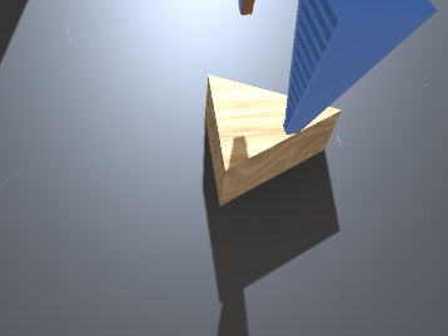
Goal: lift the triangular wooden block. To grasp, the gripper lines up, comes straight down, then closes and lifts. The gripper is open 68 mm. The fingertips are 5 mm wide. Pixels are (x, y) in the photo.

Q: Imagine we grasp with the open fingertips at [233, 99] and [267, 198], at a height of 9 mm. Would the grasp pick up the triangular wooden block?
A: Yes.
